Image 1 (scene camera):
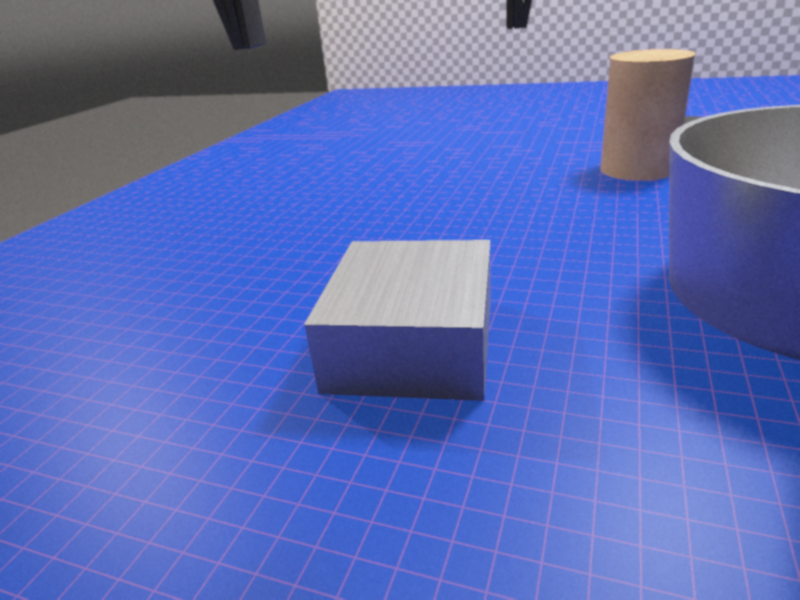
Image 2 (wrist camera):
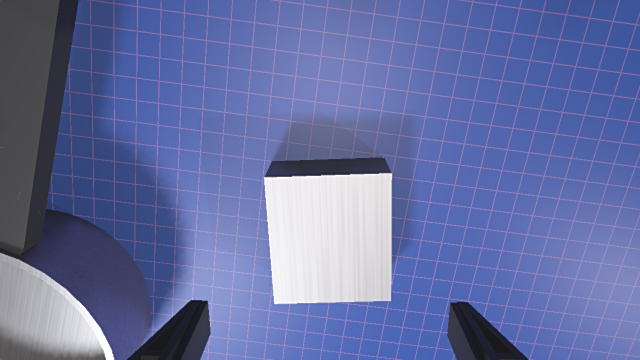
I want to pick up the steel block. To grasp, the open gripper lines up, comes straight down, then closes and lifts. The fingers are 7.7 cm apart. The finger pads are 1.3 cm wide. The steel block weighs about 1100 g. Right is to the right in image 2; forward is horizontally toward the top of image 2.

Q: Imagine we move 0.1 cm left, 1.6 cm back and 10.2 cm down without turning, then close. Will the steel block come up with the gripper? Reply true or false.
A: true

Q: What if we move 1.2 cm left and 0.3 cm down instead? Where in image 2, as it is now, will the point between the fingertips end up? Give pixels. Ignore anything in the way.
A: (292, 312)
